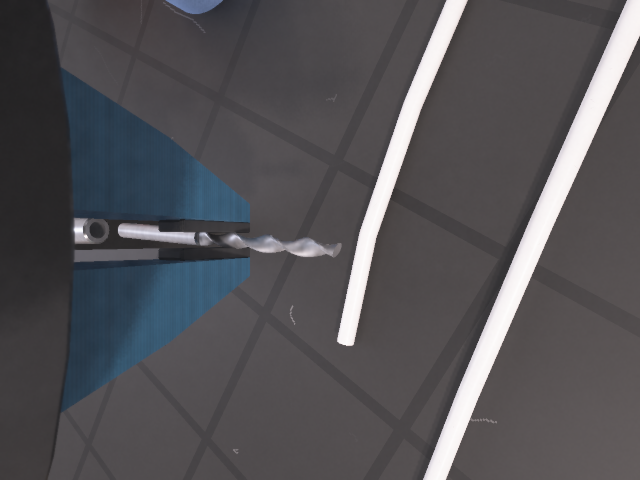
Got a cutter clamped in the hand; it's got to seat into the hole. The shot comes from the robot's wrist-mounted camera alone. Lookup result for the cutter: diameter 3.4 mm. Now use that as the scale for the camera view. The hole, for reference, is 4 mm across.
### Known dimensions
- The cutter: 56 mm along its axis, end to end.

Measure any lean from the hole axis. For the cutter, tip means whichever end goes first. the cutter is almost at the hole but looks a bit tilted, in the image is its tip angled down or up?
its tip is angled up.
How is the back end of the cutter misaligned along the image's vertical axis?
Tilted down
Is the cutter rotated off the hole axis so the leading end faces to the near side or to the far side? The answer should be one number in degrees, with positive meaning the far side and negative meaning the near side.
0
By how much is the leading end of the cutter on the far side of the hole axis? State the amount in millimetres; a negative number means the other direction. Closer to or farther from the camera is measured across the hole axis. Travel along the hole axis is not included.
2.2
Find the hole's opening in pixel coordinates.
(97, 229)
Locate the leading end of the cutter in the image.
(123, 230)
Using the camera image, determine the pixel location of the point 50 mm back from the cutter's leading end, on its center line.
(304, 246)
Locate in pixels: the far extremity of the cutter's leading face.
(130, 229)
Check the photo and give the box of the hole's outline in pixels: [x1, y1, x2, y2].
[89, 221, 105, 238]
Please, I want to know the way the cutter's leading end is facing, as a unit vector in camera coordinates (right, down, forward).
[-0.85, -0.07, 0.52]
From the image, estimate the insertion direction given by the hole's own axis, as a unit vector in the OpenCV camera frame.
[-0.85, 0.00, 0.52]
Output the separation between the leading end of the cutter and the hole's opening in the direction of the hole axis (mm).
6.7 mm
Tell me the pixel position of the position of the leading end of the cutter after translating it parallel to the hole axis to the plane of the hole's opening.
(106, 230)
